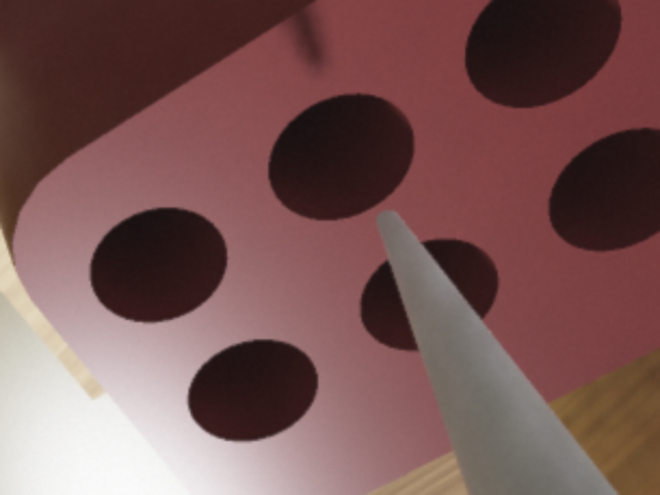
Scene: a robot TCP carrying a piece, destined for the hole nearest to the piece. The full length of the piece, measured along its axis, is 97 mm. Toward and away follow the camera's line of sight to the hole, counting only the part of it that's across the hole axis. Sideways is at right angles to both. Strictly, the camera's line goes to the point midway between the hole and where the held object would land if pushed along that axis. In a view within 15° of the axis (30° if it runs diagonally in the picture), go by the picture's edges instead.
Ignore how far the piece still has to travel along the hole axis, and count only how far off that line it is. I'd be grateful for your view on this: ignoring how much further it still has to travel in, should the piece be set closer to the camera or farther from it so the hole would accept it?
closer
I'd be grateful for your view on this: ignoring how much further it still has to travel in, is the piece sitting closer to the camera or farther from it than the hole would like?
farther
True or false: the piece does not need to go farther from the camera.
True
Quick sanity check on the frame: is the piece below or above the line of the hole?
Below
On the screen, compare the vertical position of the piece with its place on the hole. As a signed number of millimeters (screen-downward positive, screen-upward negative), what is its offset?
+1 mm
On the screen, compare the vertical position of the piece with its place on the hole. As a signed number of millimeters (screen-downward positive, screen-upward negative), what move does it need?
-1 mm
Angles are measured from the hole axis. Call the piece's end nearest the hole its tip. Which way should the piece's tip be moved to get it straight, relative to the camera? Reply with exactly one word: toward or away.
toward
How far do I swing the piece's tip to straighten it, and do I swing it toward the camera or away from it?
9°, toward the camera
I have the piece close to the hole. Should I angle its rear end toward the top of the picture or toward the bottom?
Top
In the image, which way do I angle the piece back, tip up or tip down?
Tip down
